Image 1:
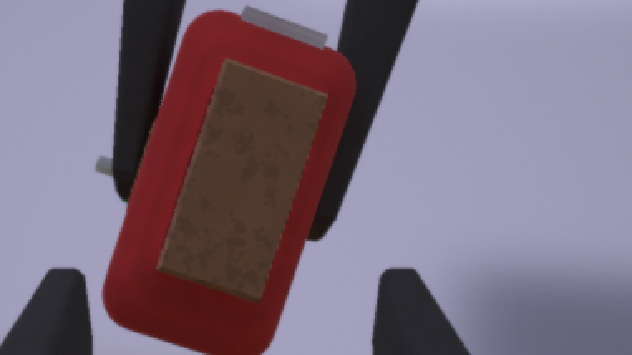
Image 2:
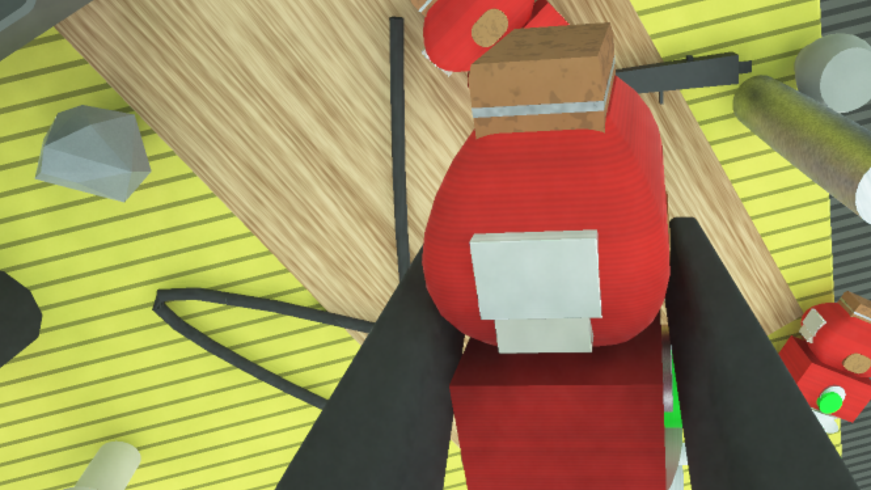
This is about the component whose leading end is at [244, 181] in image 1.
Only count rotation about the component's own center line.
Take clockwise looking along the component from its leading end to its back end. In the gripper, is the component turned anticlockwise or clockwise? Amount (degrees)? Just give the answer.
Clockwise, 5.9°
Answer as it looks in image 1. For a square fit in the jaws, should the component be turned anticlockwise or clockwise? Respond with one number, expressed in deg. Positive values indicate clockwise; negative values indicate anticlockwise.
-5.9
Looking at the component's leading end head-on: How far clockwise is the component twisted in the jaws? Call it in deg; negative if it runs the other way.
5.9
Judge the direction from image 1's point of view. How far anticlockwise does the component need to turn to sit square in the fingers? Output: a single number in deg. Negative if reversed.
5.9
